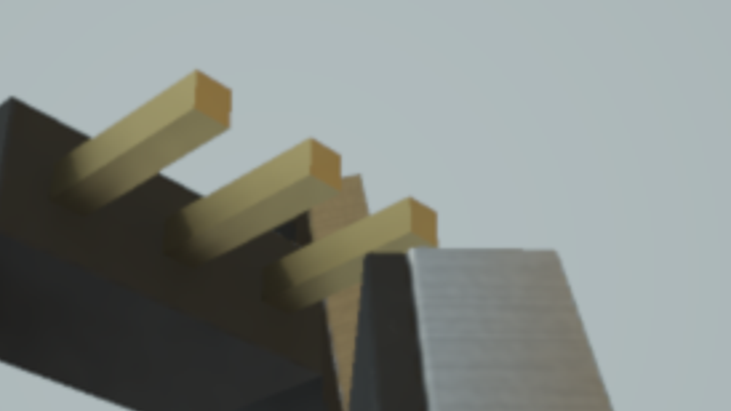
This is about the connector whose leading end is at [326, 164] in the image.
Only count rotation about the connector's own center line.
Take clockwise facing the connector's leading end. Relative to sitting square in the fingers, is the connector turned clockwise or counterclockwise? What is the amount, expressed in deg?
31 degrees clockwise

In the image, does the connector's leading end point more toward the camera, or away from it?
toward

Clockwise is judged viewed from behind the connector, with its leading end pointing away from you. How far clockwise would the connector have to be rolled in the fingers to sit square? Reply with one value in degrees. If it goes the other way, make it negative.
+31
